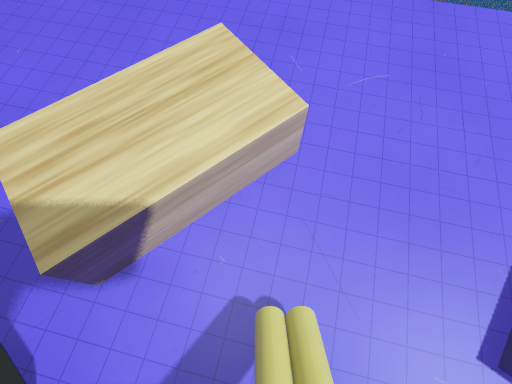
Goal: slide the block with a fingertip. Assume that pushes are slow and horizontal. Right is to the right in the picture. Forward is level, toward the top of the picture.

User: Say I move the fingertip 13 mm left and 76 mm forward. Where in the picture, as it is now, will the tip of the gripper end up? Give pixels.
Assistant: [248, 136]

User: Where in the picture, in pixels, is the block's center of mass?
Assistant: [163, 145]

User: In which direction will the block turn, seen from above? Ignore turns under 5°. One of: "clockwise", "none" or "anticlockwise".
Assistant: anticlockwise

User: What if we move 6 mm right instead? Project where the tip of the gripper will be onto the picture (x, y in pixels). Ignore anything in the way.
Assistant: [302, 314]

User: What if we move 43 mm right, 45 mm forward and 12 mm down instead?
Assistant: [371, 207]

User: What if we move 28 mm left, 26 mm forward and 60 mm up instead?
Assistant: [161, 164]

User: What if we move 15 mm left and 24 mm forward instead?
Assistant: [243, 246]
